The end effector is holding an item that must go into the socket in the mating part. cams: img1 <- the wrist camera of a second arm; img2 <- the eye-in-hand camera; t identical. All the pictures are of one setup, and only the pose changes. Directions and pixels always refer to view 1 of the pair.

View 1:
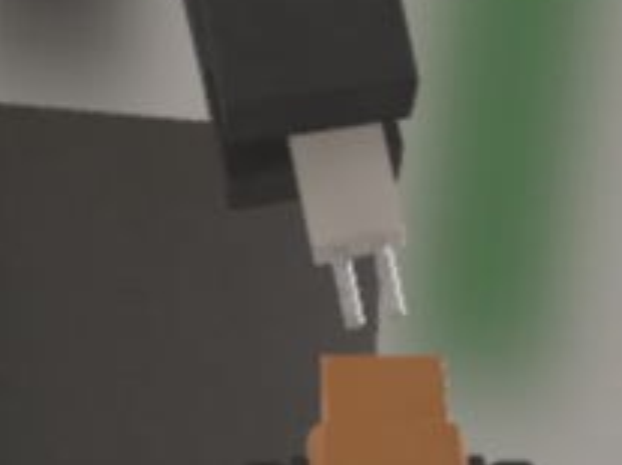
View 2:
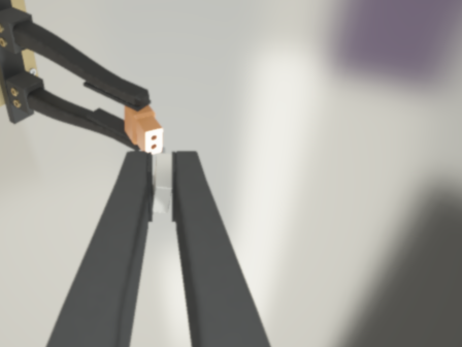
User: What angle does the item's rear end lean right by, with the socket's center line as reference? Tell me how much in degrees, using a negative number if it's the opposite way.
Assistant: -8.8
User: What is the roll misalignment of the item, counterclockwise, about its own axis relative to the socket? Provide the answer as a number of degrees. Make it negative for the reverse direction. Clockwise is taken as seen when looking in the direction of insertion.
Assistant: -8.0
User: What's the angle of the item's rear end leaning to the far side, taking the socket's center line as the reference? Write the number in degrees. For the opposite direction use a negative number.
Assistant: -25.7
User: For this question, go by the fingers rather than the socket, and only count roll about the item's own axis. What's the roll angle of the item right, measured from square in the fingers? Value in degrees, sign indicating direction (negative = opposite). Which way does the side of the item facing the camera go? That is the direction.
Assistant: -8.0
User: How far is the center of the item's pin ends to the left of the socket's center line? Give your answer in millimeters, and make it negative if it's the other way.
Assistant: 0

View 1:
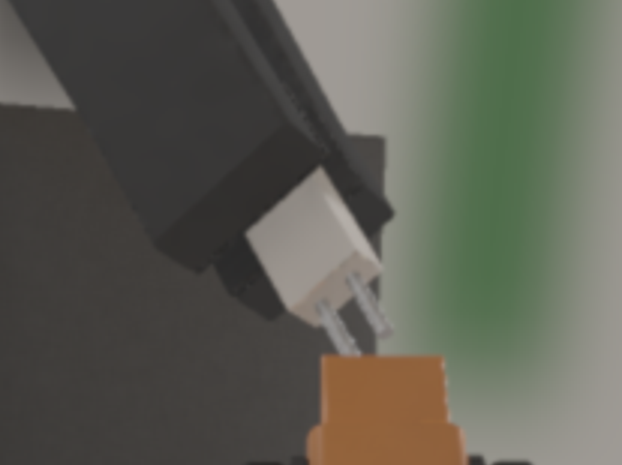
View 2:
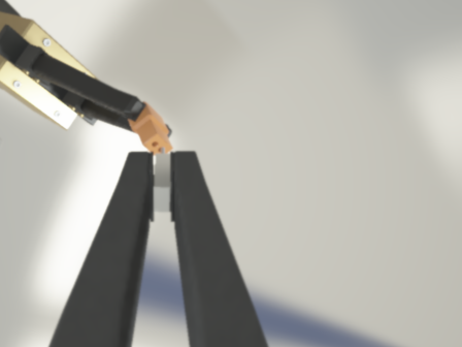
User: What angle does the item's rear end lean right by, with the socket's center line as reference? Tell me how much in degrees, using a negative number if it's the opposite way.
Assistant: -22.4
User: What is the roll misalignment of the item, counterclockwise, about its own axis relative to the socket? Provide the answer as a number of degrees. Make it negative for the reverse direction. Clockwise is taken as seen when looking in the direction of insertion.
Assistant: -38.6
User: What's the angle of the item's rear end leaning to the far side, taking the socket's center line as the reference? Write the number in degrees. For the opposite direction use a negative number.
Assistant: -6.7
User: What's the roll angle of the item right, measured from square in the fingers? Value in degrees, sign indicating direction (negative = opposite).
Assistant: -1.4
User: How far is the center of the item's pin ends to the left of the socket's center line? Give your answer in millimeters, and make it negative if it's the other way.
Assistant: +1
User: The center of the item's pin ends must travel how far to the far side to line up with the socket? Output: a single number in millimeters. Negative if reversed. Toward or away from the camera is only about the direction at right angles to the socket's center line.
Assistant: -1

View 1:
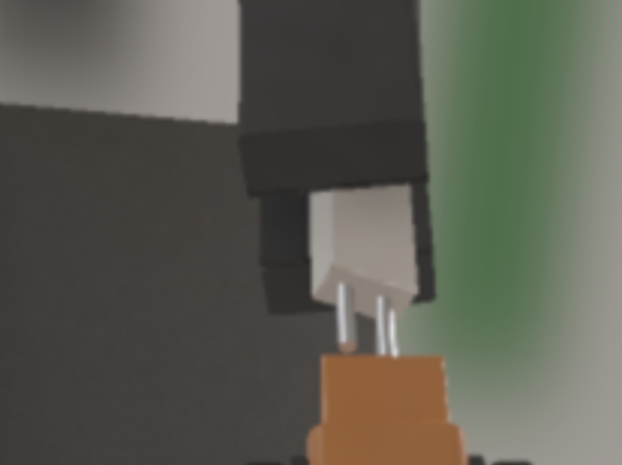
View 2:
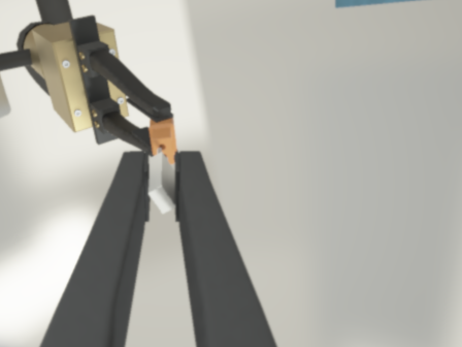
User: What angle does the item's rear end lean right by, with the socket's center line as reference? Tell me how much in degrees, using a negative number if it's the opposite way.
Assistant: 0.0
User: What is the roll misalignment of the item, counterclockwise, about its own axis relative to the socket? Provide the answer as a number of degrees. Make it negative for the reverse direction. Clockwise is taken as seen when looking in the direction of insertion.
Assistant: +23.8
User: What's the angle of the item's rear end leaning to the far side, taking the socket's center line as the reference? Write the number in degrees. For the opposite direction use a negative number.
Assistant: 0.0
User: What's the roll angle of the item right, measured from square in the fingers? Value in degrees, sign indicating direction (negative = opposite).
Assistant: +30.1
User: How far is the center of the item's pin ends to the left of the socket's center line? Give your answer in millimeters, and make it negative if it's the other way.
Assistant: +1

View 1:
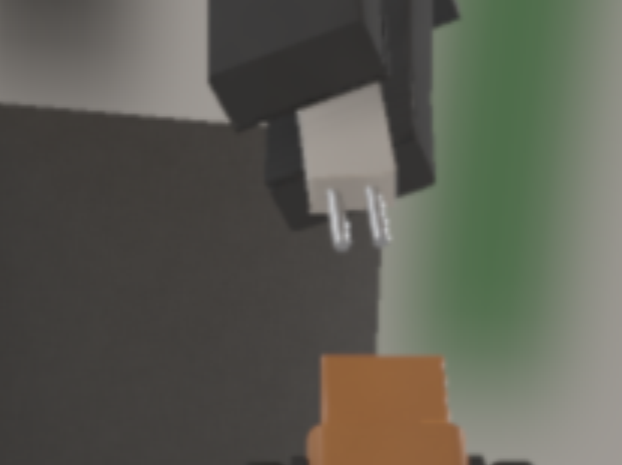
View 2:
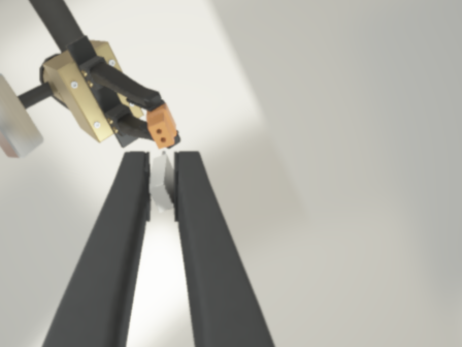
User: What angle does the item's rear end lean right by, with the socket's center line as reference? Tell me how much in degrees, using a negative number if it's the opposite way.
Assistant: -4.6
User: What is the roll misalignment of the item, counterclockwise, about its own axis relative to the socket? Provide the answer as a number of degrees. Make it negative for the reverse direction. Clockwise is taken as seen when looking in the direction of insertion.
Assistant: -2.0
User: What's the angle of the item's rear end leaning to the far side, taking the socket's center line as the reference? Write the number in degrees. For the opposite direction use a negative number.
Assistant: -1.3
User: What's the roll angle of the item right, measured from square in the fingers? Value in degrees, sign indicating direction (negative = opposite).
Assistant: +21.1
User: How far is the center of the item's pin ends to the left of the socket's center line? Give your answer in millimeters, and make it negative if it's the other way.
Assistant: +2
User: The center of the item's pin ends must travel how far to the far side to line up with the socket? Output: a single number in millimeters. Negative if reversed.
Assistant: -3

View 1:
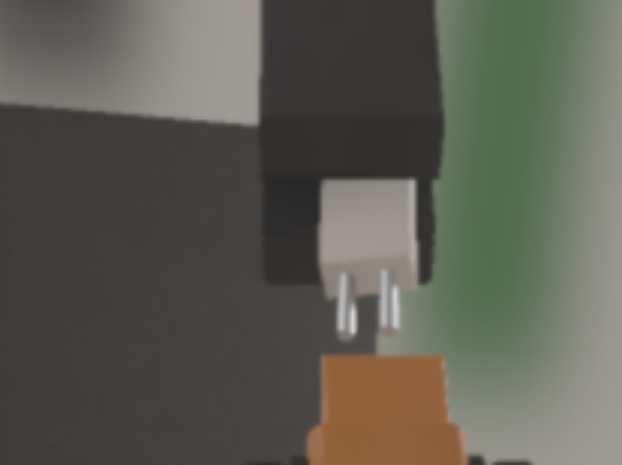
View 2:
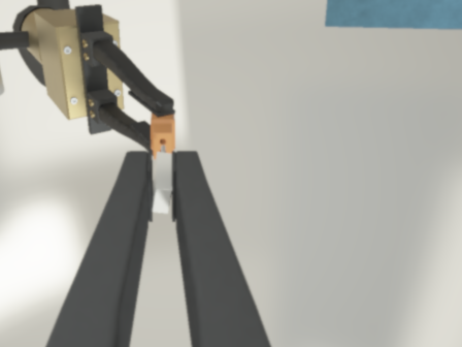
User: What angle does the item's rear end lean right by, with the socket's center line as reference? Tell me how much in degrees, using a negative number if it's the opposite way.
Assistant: +2.3
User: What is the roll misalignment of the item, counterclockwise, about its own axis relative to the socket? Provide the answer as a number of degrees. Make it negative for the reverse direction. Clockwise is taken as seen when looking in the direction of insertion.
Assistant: -8.9
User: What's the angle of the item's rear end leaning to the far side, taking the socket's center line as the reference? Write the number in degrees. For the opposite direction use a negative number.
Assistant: +0.2
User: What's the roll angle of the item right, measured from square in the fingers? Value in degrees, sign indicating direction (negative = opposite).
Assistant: -8.9
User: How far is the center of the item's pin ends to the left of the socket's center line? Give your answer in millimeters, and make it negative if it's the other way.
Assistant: +1
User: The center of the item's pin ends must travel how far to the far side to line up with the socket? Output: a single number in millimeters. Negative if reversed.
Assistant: 0
